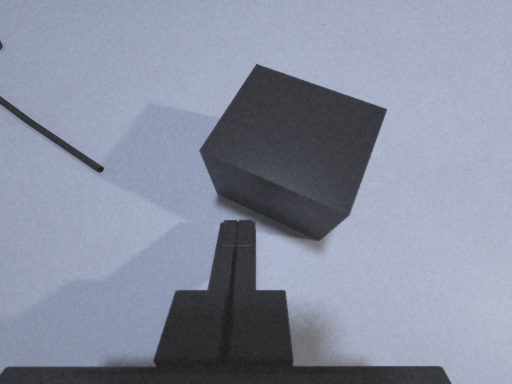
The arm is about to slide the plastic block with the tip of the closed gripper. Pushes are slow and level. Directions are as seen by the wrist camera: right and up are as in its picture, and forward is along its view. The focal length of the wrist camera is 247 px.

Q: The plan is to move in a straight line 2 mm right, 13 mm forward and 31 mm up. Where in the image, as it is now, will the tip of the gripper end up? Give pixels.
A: (244, 177)

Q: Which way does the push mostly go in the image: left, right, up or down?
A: up

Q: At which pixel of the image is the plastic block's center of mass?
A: (289, 157)

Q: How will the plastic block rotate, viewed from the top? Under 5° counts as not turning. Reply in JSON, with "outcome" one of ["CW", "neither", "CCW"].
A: {"outcome": "CW"}
